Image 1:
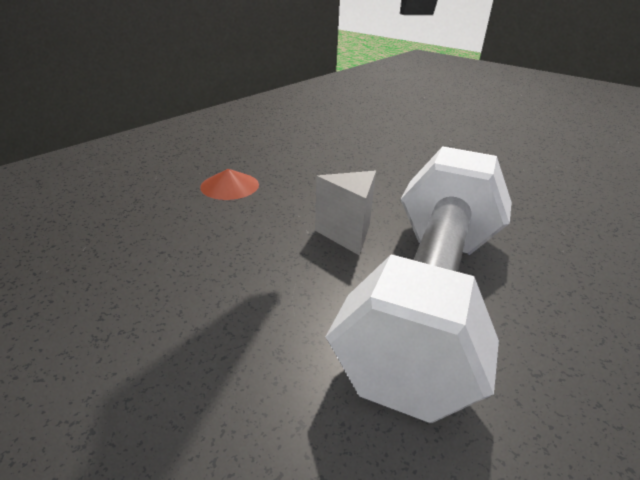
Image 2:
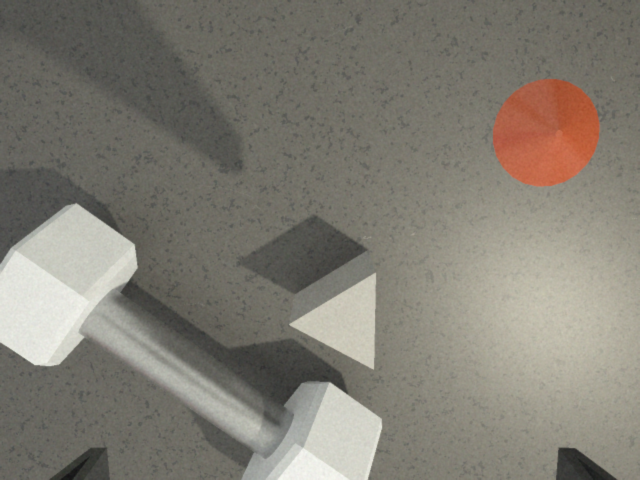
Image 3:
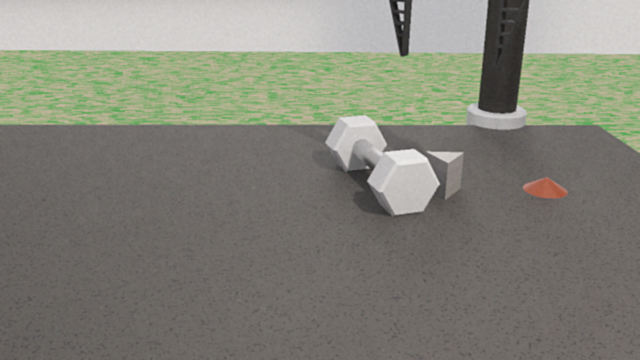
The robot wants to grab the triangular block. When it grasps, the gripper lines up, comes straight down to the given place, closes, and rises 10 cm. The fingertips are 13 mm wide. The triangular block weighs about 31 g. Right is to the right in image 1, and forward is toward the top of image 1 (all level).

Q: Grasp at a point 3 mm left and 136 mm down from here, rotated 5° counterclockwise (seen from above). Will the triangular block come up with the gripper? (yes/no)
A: yes
